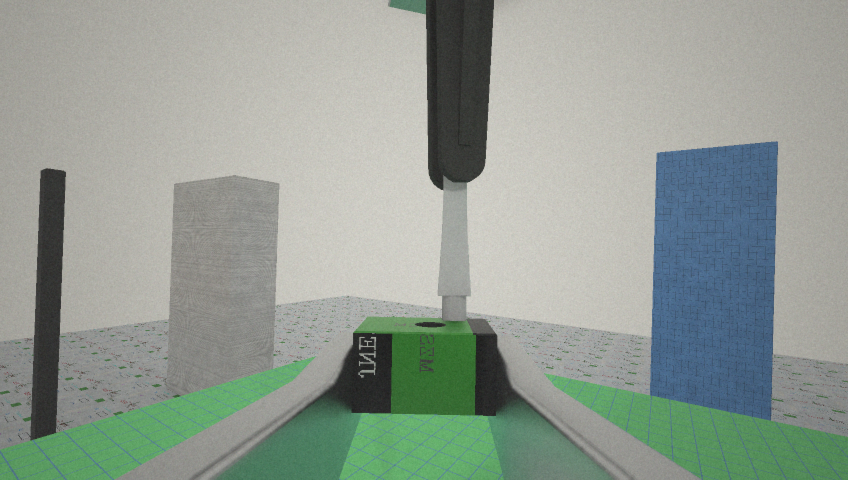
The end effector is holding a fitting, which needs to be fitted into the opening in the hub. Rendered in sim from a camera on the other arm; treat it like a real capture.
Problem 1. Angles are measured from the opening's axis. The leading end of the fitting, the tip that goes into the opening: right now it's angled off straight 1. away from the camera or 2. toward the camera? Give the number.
2
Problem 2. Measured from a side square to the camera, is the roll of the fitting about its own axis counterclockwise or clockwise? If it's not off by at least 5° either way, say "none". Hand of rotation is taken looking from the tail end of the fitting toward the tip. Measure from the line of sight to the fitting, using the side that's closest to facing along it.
none
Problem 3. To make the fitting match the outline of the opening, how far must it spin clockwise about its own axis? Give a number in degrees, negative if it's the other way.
-4.1
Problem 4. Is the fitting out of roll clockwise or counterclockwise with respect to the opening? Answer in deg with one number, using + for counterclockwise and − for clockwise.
-4.1
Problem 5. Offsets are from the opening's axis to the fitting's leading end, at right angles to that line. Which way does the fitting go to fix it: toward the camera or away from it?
Toward the camera, 3 mm.
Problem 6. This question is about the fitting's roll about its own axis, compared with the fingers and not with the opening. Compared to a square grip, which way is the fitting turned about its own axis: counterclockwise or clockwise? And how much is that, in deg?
19.8° clockwise
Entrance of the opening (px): [430, 324]
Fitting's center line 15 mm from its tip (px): [454, 254]
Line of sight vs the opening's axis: 77.8°
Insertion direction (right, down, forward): [-0.02, 1.00, 0.00]
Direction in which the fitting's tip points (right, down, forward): [-0.02, 0.98, -0.17]
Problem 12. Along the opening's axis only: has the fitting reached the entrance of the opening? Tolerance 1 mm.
Yes
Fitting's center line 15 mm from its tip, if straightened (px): [455, 253]
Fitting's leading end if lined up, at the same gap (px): [430, 322]
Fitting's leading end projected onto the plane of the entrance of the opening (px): [454, 322]
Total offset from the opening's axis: 6 mm
